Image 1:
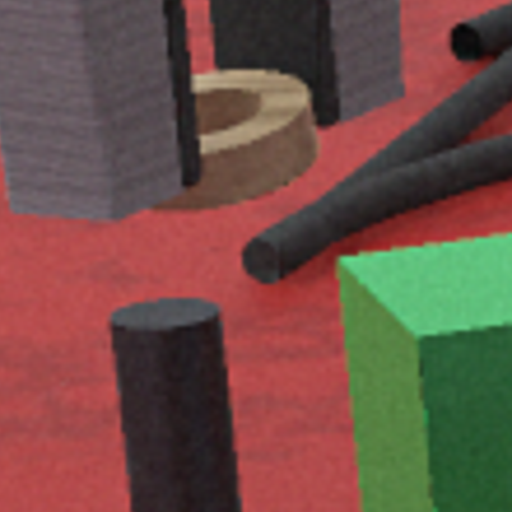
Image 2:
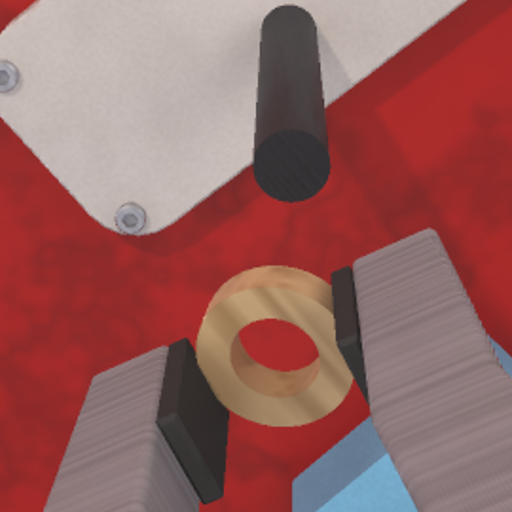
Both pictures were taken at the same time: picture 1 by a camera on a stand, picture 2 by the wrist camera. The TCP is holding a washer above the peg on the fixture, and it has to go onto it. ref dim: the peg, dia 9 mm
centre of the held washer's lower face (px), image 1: (215, 169)
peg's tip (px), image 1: (164, 313)
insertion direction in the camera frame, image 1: [0.05, 0.91, 0.42]
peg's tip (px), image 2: (291, 166)
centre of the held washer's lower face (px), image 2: (281, 333)
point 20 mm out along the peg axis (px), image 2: (293, 239)
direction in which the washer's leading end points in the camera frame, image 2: [0.16, -0.31, 0.94]
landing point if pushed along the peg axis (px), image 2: (281, 273)
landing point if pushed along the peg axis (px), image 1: (234, 348)
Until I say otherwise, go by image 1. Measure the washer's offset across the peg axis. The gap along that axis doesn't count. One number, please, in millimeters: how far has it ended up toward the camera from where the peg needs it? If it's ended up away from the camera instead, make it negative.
+12.5 mm
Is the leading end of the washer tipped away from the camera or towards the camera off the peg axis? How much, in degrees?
8° away
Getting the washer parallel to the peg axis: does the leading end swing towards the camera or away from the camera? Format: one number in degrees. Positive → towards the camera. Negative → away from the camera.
8
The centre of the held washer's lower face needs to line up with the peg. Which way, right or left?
left
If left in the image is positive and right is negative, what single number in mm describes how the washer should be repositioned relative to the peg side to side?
+5.2 mm
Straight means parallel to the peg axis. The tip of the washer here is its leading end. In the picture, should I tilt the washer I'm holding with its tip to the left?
Yes
